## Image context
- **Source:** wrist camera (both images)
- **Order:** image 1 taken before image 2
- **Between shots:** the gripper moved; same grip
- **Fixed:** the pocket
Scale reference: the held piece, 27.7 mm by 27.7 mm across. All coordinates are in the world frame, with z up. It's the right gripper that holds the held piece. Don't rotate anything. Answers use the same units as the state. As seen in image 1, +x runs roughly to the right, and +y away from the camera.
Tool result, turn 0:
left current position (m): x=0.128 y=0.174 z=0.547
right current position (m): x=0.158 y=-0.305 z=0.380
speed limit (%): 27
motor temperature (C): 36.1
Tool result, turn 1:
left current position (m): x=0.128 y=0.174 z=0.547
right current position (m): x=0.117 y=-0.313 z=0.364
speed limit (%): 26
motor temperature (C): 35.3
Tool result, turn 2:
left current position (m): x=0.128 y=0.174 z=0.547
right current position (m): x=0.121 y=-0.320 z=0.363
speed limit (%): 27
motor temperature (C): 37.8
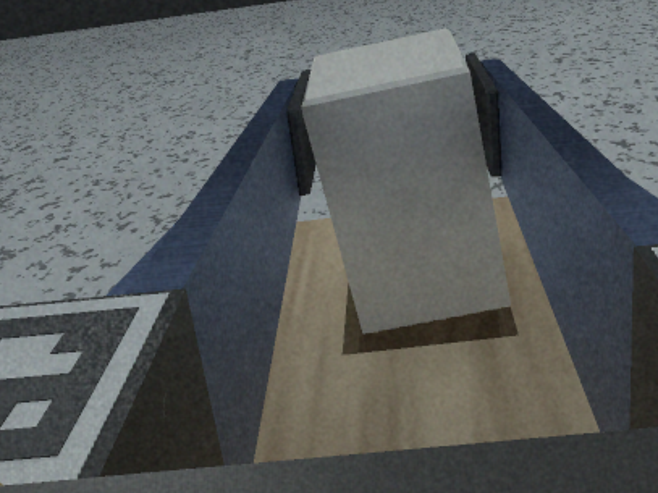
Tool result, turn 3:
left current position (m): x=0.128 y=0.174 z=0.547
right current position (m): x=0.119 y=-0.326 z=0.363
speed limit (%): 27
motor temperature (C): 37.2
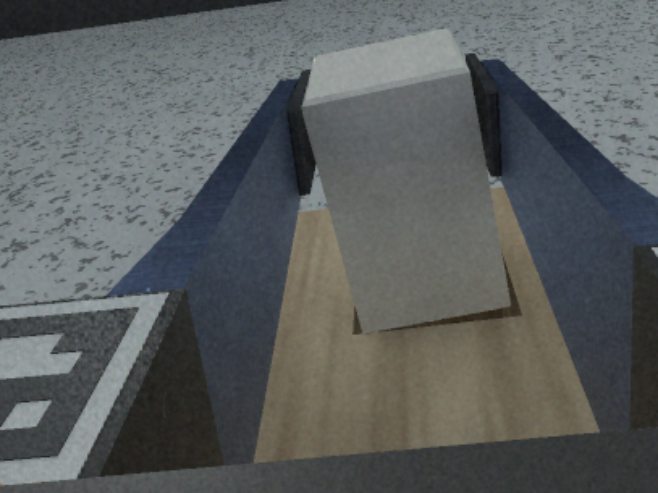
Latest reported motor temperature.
37.2 C
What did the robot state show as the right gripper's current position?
x=0.119 y=-0.326 z=0.363
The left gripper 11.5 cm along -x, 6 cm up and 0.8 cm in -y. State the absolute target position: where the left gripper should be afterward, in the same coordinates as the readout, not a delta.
x=0.013 y=0.166 z=0.607
